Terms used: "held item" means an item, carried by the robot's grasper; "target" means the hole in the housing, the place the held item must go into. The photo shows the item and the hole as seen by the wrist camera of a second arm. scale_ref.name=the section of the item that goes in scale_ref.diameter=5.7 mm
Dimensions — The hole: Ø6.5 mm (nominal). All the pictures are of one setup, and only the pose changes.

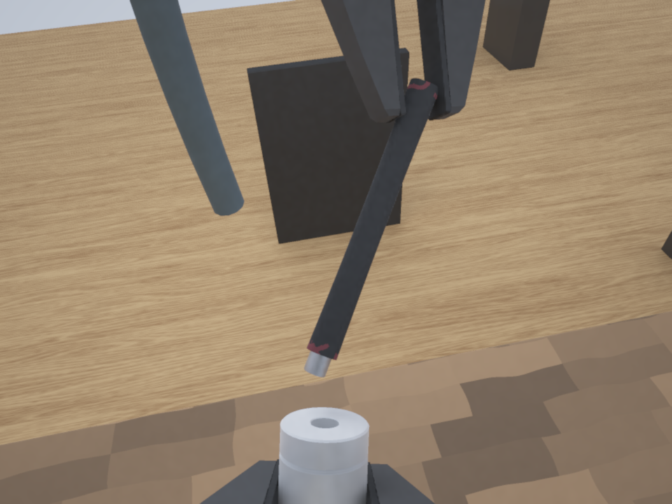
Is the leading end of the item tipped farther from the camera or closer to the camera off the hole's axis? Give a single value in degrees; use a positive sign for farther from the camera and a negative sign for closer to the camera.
-6
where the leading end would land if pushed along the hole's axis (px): x=313, y=406
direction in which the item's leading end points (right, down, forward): [-0.36, 0.93, -0.07]

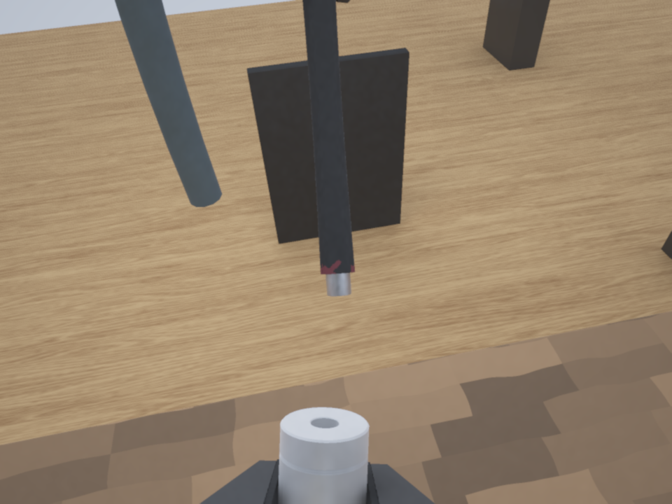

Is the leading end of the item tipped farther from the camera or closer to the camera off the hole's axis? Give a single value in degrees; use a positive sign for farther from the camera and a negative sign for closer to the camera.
0
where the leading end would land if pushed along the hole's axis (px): x=334, y=418
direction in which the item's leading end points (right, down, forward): [0.07, 1.00, 0.02]

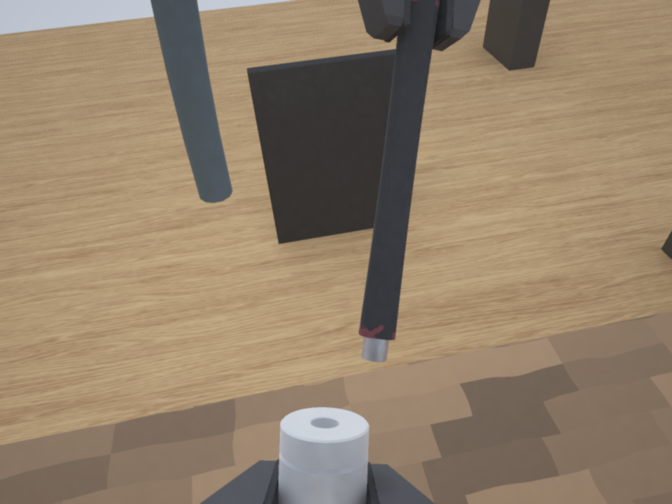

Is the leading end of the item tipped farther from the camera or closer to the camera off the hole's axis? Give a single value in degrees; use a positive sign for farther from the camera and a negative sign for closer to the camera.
1
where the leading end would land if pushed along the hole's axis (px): x=371, y=429
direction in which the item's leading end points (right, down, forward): [-0.12, 0.99, 0.04]

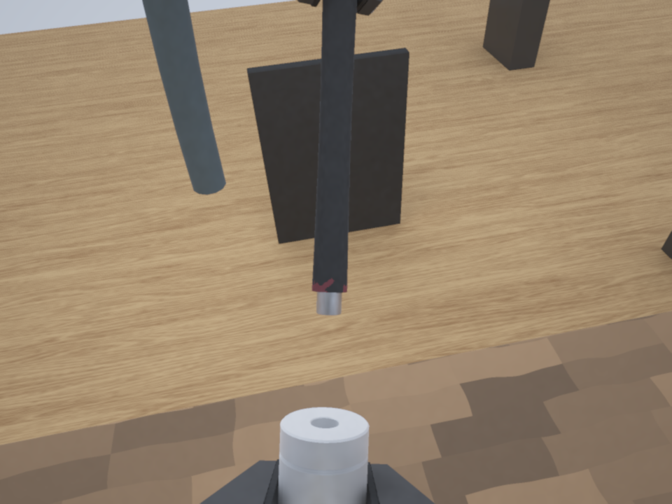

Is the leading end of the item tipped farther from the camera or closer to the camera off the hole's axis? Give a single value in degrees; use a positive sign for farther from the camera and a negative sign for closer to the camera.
0
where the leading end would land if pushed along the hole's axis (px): x=324, y=422
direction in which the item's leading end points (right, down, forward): [-0.04, 1.00, 0.03]

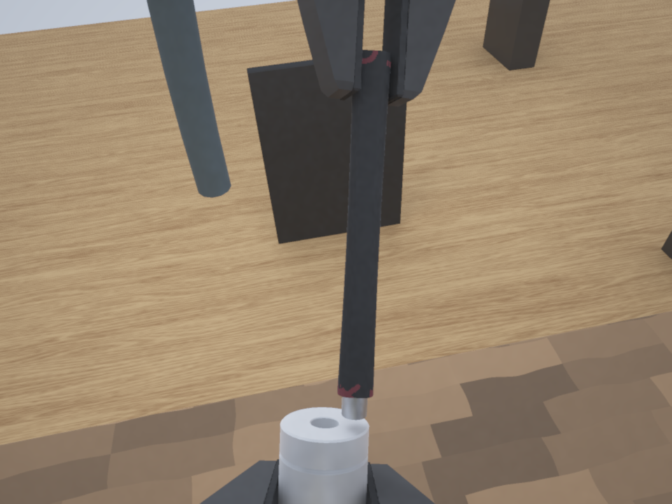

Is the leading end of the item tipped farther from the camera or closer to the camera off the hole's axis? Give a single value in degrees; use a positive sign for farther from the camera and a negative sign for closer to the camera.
2
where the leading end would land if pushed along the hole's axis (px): x=353, y=426
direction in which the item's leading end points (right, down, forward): [-0.05, 1.00, 0.06]

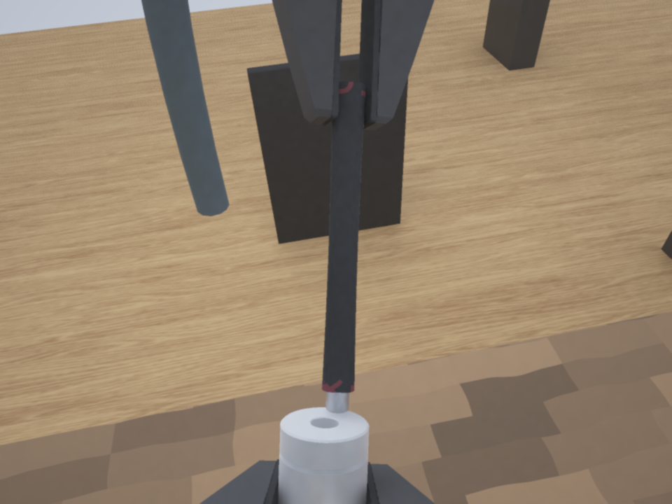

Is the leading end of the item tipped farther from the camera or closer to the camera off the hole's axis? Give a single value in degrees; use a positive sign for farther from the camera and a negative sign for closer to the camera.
0
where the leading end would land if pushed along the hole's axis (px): x=337, y=409
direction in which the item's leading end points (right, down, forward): [-0.04, 1.00, 0.03]

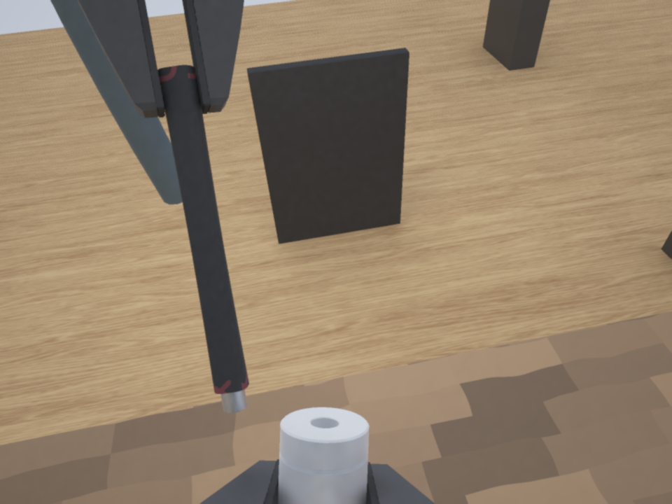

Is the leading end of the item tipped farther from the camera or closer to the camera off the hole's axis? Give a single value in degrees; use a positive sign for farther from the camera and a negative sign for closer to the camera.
4
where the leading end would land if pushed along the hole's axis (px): x=235, y=410
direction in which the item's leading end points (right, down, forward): [0.14, 0.98, 0.11]

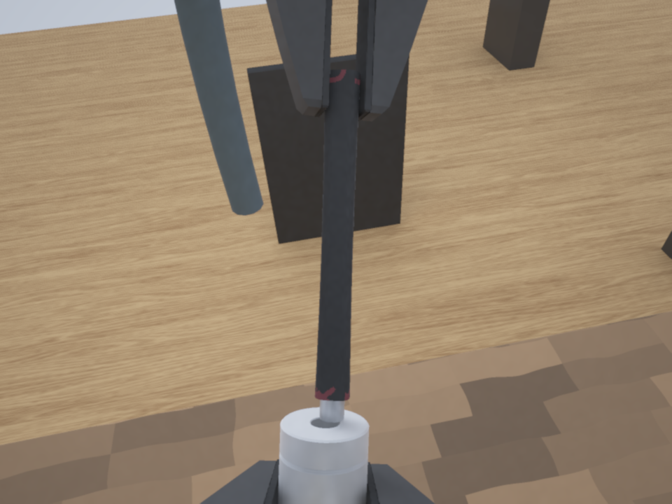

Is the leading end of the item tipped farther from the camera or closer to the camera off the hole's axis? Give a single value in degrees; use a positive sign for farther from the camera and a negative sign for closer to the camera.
-1
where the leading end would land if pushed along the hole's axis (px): x=331, y=421
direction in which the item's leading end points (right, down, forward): [-0.03, 1.00, 0.02]
